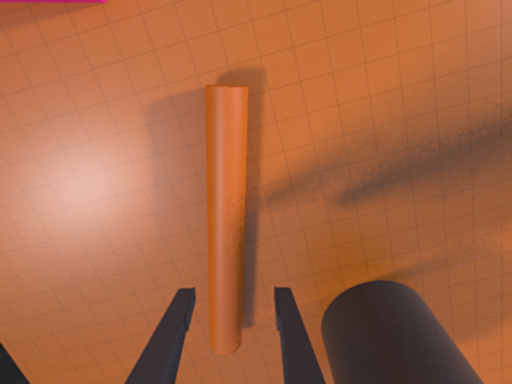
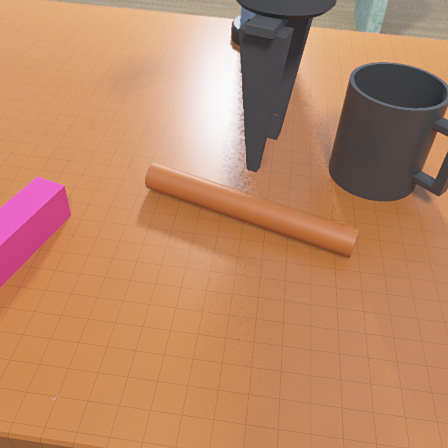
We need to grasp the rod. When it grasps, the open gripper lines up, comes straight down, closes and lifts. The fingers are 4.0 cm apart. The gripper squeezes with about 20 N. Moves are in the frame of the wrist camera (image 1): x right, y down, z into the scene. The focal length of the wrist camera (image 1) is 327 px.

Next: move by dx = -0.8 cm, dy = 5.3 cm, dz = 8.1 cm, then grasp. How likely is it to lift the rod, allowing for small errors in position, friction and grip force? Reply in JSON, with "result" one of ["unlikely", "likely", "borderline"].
{"result": "likely"}

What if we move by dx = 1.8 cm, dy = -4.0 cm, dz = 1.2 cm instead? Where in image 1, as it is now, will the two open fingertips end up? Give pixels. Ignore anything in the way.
[233, 212] and [306, 211]

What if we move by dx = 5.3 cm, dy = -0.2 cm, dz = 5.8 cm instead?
[288, 264] and [346, 263]

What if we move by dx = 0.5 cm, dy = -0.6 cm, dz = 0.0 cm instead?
[205, 282] and [283, 281]
